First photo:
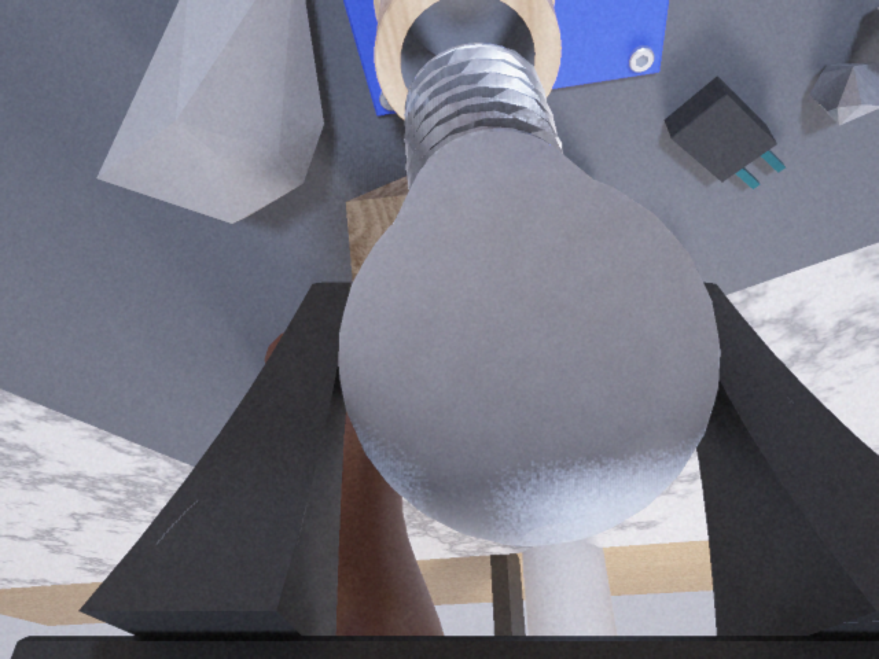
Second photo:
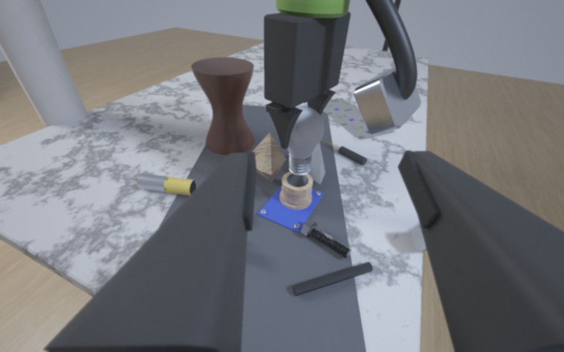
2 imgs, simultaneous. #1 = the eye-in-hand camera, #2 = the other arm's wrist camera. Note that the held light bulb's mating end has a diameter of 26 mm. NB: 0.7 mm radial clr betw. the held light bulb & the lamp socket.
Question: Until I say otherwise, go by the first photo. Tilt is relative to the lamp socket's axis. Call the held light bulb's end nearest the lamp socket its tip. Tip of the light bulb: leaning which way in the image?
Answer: Left
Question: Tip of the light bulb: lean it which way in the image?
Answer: Right
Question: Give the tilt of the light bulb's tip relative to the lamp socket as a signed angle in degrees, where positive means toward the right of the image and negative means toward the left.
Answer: -5°
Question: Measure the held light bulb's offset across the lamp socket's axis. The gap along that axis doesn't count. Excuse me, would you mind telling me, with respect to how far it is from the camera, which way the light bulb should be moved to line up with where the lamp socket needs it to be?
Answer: Farther from the camera
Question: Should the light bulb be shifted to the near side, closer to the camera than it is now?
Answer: No
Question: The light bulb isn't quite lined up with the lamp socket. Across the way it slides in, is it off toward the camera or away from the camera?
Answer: toward
